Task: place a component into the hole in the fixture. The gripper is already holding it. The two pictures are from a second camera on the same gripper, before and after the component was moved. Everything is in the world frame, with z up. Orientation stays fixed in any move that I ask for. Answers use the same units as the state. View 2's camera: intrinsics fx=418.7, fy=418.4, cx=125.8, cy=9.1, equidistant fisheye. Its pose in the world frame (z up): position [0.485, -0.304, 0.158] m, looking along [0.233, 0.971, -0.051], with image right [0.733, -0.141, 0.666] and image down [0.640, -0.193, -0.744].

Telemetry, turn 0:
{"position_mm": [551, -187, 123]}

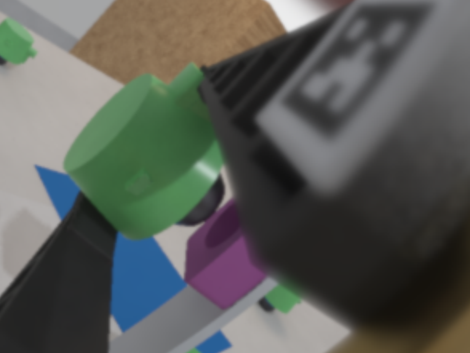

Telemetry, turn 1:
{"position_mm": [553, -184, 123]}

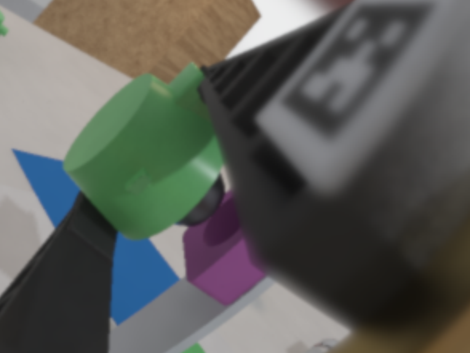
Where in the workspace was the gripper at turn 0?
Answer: [551, -187, 123]
